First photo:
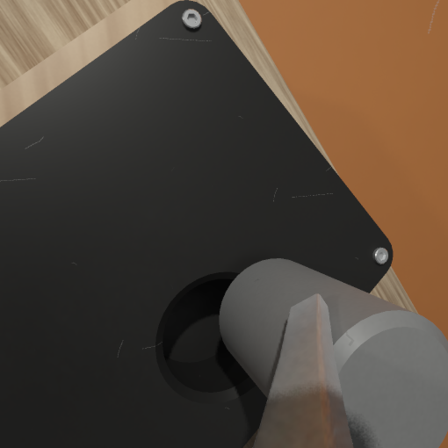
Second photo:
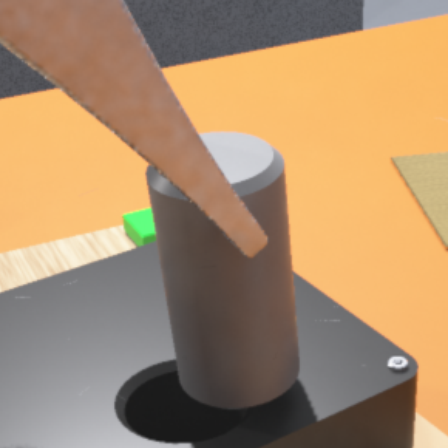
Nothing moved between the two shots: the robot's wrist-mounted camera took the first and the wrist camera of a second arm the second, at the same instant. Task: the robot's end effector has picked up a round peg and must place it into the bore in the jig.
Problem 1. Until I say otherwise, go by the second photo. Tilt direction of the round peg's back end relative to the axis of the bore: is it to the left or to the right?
Left

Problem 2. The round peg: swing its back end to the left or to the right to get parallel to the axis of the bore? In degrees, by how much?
Right, 3°

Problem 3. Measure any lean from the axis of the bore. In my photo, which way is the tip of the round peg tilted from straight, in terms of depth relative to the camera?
Away from the camera

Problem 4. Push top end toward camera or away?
away

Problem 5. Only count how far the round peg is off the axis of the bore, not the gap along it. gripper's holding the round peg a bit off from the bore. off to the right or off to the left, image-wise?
to the right

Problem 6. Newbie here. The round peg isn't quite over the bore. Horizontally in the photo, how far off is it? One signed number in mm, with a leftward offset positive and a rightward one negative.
-13 mm

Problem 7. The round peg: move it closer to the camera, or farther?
Closer
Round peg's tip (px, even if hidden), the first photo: (270, 311)
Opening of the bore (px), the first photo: (222, 337)
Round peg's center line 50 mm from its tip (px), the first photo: (378, 391)
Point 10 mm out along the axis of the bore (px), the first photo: (235, 348)
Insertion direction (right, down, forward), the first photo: [-0.45, 0.03, 0.89]
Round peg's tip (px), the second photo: (240, 376)
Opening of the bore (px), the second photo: (186, 398)
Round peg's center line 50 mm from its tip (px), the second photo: (216, 179)
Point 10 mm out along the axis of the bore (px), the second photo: (182, 362)
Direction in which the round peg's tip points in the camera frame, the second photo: [0.04, 0.78, 0.62]
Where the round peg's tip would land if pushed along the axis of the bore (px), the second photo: (241, 386)
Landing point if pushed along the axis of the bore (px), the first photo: (266, 308)

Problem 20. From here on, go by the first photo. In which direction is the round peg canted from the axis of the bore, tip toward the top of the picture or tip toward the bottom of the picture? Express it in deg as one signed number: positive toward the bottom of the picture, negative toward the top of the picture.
-2

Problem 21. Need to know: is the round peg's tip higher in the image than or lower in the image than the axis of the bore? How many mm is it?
Higher, 6 mm

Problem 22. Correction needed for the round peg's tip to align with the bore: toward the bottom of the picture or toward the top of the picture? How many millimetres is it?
Down, 6 mm

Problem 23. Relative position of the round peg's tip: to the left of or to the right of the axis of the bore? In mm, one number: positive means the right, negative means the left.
+12
